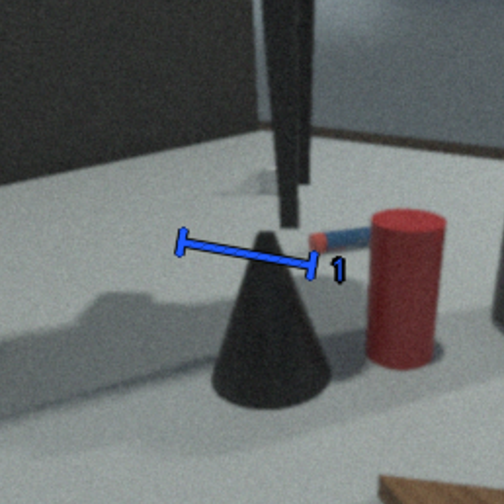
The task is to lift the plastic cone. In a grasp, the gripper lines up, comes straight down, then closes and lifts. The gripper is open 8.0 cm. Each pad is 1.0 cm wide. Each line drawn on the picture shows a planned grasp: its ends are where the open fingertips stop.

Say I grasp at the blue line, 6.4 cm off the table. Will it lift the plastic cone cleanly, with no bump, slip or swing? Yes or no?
No
